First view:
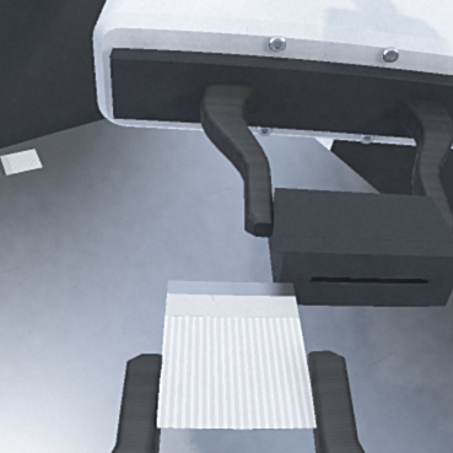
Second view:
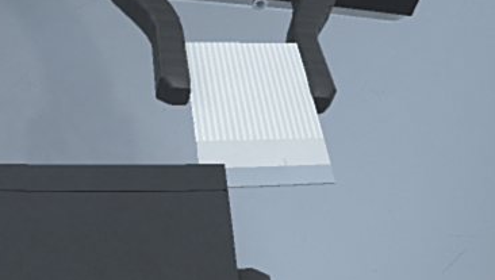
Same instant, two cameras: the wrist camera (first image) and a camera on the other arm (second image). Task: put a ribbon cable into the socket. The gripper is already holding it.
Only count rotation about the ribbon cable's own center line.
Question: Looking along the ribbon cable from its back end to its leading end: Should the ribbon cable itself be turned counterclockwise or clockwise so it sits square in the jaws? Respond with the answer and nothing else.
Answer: counterclockwise
